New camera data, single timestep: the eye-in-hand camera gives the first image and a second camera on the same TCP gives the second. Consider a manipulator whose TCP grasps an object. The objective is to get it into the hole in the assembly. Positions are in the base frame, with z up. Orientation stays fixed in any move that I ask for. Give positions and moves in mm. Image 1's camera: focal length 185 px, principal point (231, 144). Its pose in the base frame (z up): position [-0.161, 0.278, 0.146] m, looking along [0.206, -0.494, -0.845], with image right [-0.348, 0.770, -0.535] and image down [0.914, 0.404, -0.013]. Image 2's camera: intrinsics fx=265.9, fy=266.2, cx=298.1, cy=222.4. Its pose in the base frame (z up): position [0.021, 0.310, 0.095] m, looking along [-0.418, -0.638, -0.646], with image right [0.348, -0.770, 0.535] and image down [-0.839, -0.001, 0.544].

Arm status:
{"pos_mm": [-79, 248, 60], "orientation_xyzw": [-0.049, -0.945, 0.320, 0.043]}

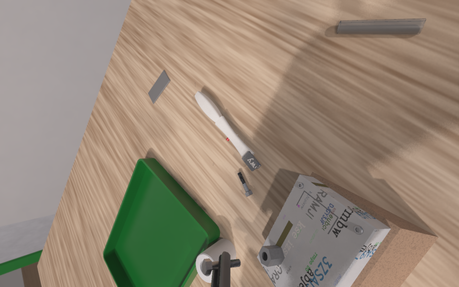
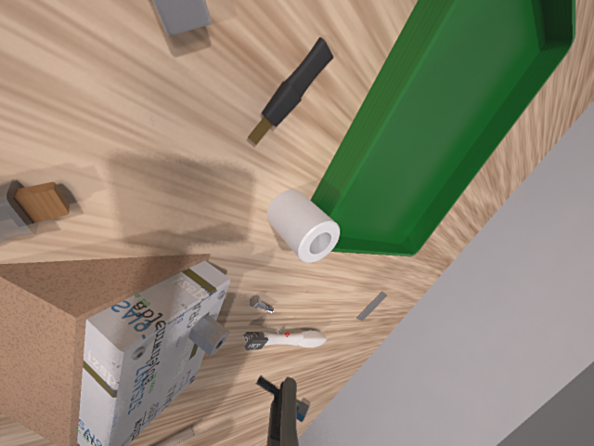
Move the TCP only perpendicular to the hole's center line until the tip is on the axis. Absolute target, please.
[-79, 246, 59]
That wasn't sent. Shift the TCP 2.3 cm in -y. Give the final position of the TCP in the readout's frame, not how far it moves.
[-79, 225, 60]
